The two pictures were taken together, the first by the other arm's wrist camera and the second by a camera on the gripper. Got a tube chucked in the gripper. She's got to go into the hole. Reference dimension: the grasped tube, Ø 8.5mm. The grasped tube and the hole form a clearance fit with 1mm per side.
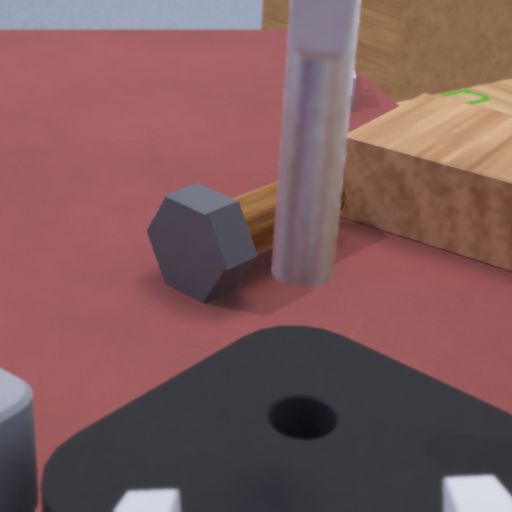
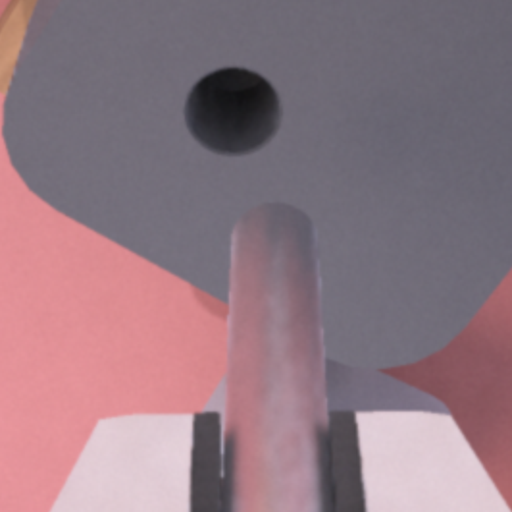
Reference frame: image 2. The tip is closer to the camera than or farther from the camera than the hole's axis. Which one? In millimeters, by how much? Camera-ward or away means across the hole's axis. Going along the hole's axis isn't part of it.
1.7 mm farther
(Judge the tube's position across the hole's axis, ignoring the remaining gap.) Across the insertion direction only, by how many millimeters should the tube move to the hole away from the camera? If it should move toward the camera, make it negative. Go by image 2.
-1.7 mm
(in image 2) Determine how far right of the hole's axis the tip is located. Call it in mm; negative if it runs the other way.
4.1
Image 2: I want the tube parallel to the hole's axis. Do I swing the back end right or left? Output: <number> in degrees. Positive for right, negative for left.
1.0
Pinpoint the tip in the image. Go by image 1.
[302, 272]
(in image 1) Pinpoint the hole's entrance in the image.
[303, 416]
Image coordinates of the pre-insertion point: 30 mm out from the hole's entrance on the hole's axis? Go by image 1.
[318, 240]
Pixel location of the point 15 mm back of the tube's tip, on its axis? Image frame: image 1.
[311, 170]
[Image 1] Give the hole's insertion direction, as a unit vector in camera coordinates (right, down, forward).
[-0.08, 0.90, 0.43]
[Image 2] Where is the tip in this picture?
[274, 240]
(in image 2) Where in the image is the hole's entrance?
[233, 111]
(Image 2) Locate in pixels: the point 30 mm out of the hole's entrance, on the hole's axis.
[233, 241]
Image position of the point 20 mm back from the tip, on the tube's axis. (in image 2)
[275, 351]
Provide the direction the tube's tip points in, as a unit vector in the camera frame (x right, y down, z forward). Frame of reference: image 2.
[0.03, -0.38, 0.93]
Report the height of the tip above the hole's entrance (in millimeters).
26.9
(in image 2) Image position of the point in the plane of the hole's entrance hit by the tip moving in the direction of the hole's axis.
[269, 125]
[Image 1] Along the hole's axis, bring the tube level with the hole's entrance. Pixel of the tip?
[289, 431]
